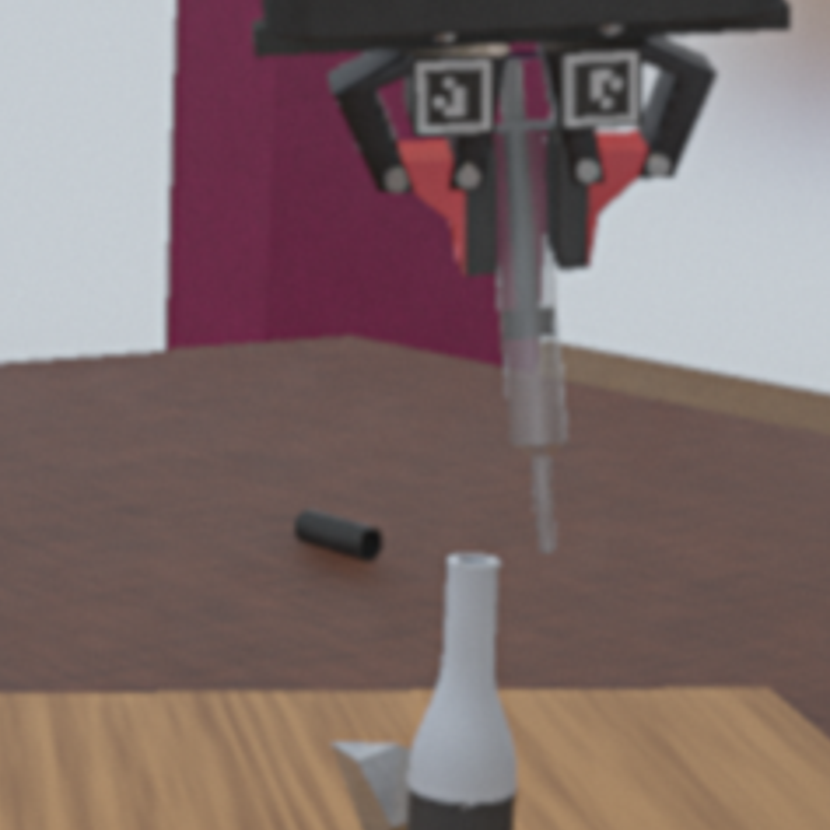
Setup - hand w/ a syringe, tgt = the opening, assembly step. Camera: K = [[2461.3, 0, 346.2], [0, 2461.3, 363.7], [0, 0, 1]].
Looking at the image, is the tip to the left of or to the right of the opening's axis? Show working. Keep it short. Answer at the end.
Tip at (547, 550), opening at (473, 560)
Gap along the axis ≈ 0.4 mm
Pushed straight in, it lands at (547, 551)
Its miss has a component of 73.1 px to the right
Scale that way ≈ 4.65 px/mm
Offset = 73.1 / 4.65 = 15.7 mm
=> right
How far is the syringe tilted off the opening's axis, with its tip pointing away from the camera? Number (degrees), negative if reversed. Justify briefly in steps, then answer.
If it were straight, the syringe would be seen about 77° from end-on
It's seen about 82° from end-on
Its tail end leans 82 - 77 = 5° further from the camera, so its tip points nearer to the camera
=> -5
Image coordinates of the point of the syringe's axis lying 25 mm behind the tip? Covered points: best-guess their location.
(538, 436)
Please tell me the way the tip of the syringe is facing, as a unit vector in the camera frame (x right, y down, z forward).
[0.08, 0.99, 0.06]
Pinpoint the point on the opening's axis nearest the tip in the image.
(473, 558)
